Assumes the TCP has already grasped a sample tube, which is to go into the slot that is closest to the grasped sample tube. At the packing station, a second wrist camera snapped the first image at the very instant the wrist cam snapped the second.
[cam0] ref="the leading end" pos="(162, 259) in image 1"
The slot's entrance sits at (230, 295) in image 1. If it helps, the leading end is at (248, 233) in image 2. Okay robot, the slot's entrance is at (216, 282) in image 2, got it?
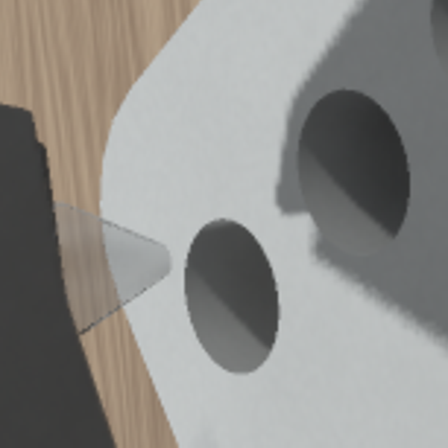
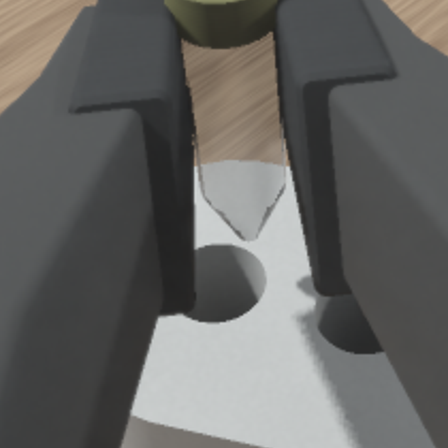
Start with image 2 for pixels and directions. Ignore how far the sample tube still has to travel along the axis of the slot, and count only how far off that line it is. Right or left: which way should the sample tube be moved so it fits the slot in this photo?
left
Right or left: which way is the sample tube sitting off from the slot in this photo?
right
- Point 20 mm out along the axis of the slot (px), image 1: (6, 320)
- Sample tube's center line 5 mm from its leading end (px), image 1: (105, 265)
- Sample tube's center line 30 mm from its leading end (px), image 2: (227, 30)
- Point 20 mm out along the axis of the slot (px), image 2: (200, 162)
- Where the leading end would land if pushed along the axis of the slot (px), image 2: (253, 278)
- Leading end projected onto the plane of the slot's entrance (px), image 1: (247, 251)
